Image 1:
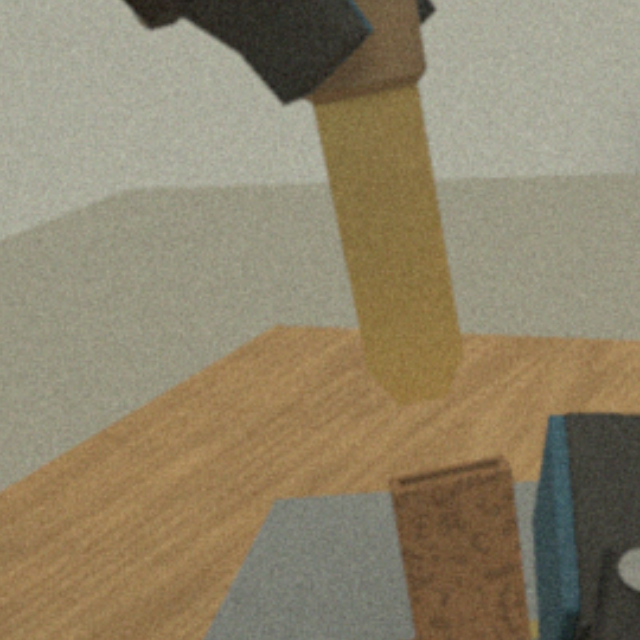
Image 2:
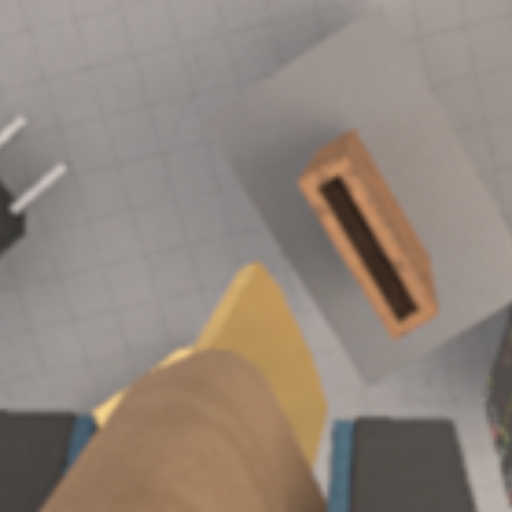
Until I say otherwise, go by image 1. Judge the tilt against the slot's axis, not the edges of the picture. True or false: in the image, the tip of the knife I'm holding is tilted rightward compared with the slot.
True
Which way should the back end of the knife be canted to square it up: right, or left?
It should be canted right.
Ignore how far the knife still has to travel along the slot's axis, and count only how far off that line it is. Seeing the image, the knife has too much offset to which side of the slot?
The left
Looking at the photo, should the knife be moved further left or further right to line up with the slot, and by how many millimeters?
Further right, 2.9 mm
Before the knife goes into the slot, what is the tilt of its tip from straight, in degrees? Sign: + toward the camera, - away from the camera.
+3°
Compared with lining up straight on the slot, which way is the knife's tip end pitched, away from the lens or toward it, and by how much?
Toward the lens, 3°
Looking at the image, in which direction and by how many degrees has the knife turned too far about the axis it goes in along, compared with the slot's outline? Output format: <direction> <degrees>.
clockwise 7
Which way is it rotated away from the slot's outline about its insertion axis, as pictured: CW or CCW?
CW
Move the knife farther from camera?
No
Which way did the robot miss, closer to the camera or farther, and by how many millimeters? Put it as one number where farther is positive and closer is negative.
+11.4 mm
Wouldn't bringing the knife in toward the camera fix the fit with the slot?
Yes
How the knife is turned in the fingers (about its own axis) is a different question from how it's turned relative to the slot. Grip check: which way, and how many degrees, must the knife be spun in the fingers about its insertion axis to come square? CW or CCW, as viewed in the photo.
CW 25°
